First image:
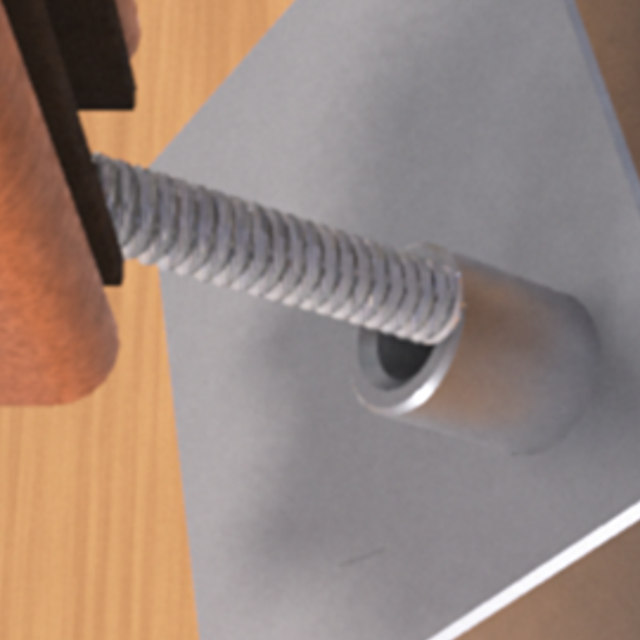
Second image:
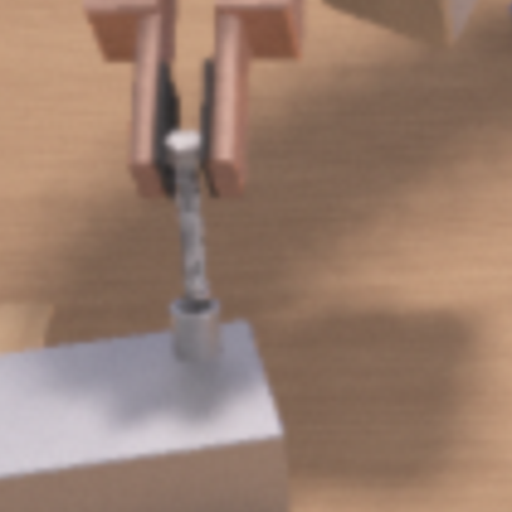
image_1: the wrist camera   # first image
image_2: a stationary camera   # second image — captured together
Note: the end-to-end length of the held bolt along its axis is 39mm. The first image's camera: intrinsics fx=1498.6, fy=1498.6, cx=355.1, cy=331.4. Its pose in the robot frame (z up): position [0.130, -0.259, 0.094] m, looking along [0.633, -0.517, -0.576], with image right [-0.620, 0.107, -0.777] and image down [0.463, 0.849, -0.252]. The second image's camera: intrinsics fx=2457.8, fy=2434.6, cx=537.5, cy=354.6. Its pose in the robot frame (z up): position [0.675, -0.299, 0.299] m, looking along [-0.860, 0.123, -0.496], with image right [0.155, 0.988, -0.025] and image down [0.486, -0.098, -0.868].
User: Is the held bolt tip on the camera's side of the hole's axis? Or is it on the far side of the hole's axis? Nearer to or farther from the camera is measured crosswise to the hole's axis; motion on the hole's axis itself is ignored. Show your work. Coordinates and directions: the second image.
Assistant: The second image: tip at (196,296), hole at (193,305)
The first image: tip at (439,305), hole at (399,326)
Let g be the gap along the axis, d the offset away from the second image's camera, and s the offset to the right in the second image
s ≈ 0.7 mm
In the second image it looks 2.0 mm out along the axis: 0.88 g + 0.47 d = 2.0
In the first image it looks -1.8 mm out along the axis: 0.8 g - 0.45 d - 0.39 s = -1.8
Solving: g = 0.2 mm, d = 3.8 mm
Answer: Far side

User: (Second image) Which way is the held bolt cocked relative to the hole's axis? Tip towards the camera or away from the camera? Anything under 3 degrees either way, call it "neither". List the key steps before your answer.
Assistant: If it were straight, the held bolt would be seen about 62° from end-on
It's seen about 61° from end-on
Its back end leans 62 - 61 = 1° towards the camera, so its tip points away from the camera
Answer: neither

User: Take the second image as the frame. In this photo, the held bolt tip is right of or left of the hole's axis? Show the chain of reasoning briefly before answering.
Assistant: Tip at (196,296), hole at (193,305)
Gap along the axis ≈ 0.2 mm
Pushed straight in, it lands at (196,297)
Its miss has a component of 3.3 px right
Scale that way ≈ 4.51 px/mm
Offset = 3.3 / 4.51 = 0.7 mm
Answer: Right

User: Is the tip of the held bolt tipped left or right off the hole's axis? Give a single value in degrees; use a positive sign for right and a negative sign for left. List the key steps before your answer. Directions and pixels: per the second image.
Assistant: Tip at (196,296)
30 mm back along its center line: (187,177)
If it were straight, that would be at (183,176)
The difference has a component of 3.9 px right
At about 4.62 px/mm, that's 3.9 / 4.62 = 0.8 mm
Its back end leans asin(0.8 / 30) = 2° that way, so its tip points left
Answer: -2

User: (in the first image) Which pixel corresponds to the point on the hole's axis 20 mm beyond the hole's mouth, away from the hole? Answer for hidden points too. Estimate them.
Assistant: (115,231)

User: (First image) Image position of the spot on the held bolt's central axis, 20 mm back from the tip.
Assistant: (146,216)

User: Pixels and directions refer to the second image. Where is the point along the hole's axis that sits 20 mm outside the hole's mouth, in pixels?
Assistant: (185,225)

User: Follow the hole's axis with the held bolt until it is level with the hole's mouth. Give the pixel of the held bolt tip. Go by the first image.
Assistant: (441,306)
